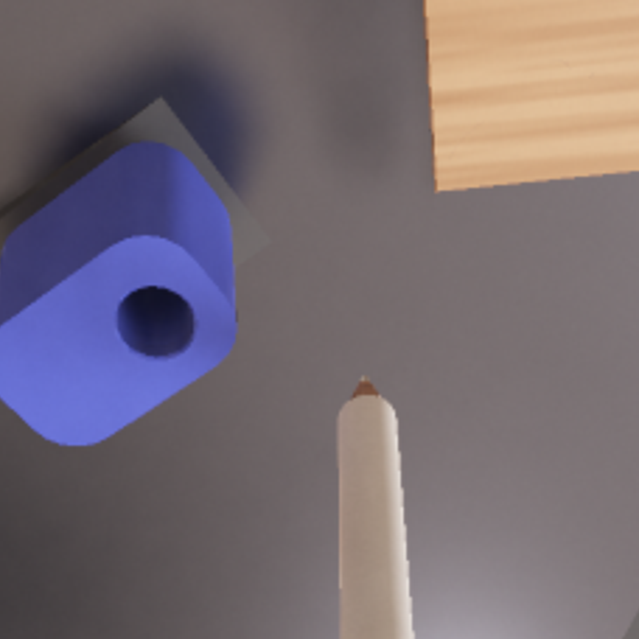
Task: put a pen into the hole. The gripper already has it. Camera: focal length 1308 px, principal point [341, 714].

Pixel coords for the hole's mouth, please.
[155, 323]
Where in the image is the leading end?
[364, 377]
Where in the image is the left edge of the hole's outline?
[116, 326]
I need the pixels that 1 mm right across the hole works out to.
6.3
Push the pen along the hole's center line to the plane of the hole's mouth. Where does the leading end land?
[364, 376]
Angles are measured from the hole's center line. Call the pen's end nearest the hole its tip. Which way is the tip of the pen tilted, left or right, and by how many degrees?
Right, 4 degrees
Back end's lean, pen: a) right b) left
b
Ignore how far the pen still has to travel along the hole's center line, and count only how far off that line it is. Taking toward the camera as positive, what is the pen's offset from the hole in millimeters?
-13 mm
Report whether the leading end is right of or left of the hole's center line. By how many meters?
0.033 m right
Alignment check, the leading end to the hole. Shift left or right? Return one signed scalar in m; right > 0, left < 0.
-0.033
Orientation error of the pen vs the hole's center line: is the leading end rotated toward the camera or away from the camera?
Away
